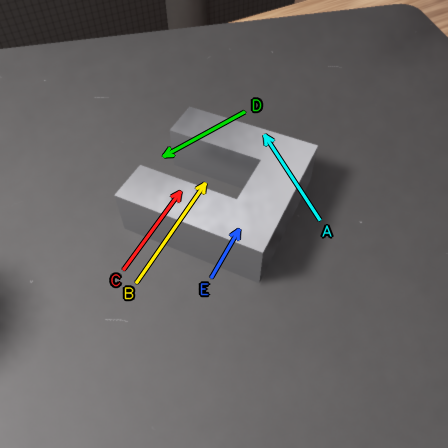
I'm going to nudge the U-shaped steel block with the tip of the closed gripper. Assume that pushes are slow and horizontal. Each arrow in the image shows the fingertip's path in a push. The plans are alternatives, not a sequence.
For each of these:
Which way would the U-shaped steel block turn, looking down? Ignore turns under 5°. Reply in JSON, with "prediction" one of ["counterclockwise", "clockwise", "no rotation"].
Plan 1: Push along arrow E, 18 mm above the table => {"prediction": "counterclockwise"}
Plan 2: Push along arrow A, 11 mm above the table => {"prediction": "counterclockwise"}
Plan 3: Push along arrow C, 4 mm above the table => {"prediction": "clockwise"}
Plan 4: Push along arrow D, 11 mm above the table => {"prediction": "counterclockwise"}
